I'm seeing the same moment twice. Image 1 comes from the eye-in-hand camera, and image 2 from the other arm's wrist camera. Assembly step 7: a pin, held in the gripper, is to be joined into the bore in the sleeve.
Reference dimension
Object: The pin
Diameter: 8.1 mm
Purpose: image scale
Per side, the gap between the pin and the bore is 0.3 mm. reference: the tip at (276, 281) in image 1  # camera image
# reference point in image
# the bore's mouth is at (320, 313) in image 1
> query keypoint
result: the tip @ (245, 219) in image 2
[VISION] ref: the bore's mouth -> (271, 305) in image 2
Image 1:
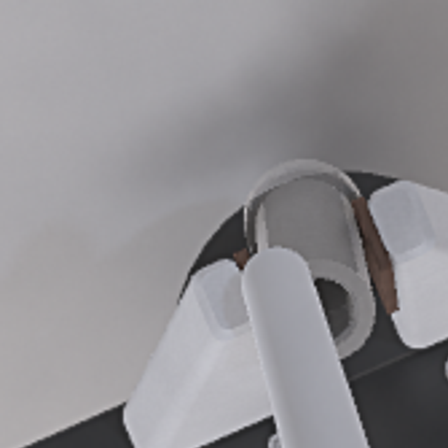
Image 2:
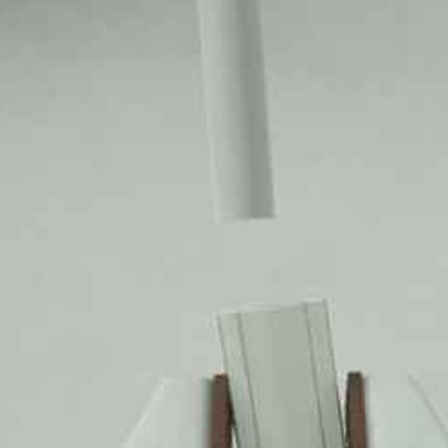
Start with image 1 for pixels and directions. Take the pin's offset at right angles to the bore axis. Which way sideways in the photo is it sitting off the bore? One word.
left
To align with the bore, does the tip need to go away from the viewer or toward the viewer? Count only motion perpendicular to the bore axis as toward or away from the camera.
away
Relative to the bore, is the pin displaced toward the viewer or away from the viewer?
Toward the viewer
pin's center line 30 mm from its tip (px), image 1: (316, 417)
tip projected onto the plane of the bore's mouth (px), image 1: (271, 238)
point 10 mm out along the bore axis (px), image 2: (259, 224)
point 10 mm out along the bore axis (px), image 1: (326, 352)
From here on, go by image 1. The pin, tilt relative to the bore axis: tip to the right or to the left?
left
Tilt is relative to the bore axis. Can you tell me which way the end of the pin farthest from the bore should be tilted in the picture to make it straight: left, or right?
Left
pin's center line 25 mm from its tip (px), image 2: (230, 20)
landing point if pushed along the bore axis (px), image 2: (258, 303)
